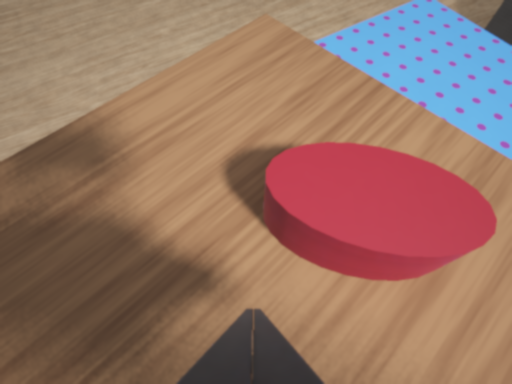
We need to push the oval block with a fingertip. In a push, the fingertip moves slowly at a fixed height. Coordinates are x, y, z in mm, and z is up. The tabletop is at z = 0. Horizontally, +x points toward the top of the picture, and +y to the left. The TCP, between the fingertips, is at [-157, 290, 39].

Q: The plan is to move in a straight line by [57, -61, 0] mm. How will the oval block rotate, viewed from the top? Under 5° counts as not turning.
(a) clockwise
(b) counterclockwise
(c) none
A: c
